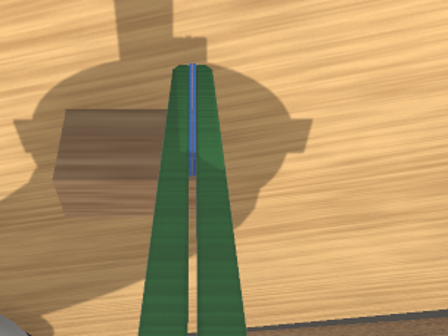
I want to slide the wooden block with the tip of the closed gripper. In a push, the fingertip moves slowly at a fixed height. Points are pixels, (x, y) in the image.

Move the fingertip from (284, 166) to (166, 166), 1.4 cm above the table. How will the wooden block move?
It slides along with almost no turn.
